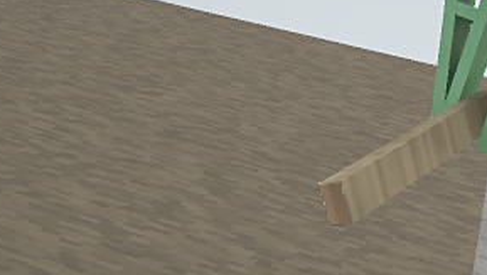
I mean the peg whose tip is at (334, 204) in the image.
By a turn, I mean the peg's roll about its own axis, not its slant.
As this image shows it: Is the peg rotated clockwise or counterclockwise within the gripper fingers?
Counterclockwise
